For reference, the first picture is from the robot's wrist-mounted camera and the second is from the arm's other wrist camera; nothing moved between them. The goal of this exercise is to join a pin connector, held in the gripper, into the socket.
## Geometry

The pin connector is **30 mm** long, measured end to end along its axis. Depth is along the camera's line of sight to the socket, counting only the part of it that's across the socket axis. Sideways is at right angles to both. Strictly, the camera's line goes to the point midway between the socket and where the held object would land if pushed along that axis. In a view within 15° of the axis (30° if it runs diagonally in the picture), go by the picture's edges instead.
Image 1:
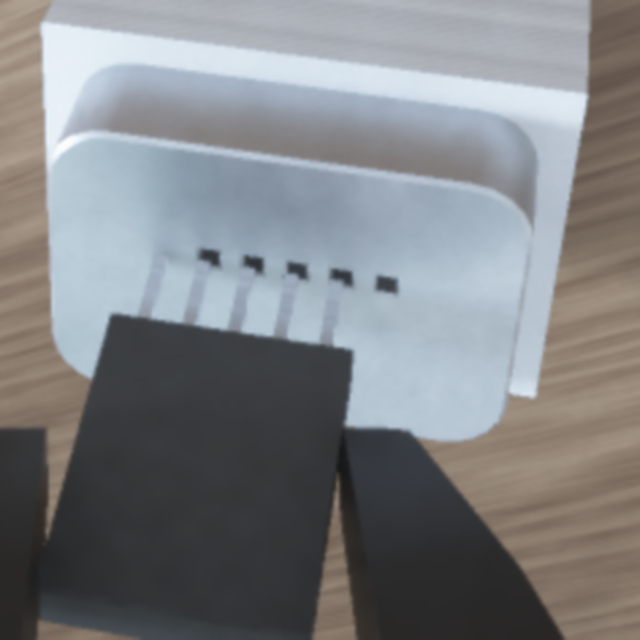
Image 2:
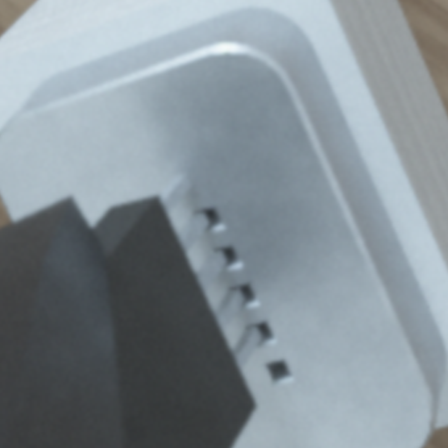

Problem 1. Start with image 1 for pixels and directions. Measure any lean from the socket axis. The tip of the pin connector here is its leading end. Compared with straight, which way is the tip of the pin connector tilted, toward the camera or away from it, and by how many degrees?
Toward the camera, 9°
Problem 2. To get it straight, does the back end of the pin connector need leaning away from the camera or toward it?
Toward the camera
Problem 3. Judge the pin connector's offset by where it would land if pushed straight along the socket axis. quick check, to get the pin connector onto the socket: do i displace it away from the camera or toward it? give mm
toward the camera, 0.9 mm
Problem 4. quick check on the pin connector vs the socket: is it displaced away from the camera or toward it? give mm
away from the camera, 0.9 mm
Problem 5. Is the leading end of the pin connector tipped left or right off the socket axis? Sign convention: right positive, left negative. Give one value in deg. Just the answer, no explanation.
-2
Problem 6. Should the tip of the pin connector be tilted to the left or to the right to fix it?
The tip should be tilted to the right.
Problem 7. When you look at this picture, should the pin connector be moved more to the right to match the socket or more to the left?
right
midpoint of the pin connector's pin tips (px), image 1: [247, 271]
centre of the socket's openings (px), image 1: [297, 272]
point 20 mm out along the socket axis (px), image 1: [252, 465]
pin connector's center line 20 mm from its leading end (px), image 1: [199, 493]
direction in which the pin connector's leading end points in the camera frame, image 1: [0.20, -0.67, 0.72]
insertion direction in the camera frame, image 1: [0.22, -0.53, 0.82]
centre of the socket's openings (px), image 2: [243, 296]
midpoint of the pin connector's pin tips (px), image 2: [218, 257]
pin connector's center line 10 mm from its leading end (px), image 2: [171, 323]
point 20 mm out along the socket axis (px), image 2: [185, 430]
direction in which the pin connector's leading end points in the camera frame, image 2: [0.41, -0.32, 0.85]
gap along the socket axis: 0.0003 m
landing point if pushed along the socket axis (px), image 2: [219, 255]
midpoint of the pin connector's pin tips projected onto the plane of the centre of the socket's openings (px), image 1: [248, 269]
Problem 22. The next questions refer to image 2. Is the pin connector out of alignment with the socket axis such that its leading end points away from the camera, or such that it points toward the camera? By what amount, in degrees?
toward, 7°
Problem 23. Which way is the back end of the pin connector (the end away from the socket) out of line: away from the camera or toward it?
Away from the camera
